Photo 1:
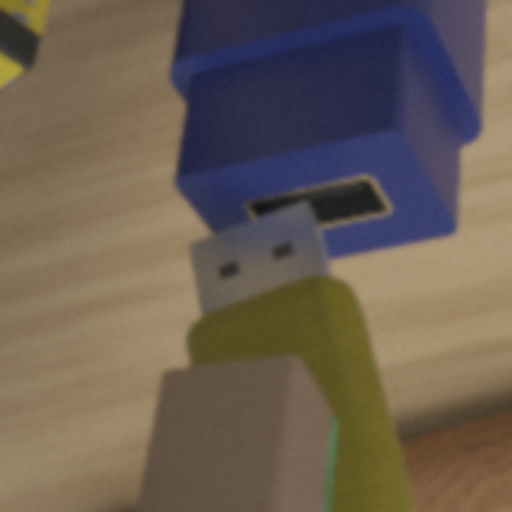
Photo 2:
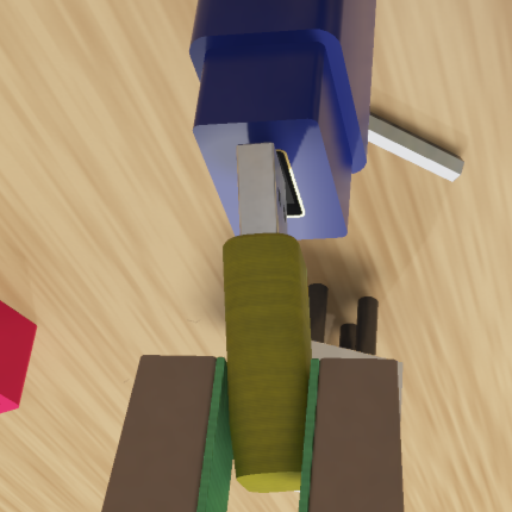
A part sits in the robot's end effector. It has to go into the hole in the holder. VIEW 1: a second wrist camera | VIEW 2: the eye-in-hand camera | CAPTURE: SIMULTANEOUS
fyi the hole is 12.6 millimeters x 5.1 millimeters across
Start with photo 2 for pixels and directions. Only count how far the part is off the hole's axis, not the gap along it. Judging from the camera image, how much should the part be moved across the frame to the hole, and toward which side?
1.9 mm toward the right
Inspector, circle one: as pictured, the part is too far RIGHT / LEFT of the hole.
Left
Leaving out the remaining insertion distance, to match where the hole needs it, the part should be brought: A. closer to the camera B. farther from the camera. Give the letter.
B
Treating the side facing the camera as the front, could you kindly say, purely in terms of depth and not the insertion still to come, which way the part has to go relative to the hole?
Toward the back
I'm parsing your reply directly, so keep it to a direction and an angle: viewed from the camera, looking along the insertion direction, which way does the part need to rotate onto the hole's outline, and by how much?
counterclockwise 6.0°
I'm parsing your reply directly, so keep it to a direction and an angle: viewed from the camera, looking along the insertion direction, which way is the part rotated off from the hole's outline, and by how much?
clockwise 6.0°
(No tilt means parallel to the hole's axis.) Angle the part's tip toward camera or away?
away
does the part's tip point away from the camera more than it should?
no
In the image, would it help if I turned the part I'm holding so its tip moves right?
Yes
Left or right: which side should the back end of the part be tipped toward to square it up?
Left
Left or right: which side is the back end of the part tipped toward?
Right
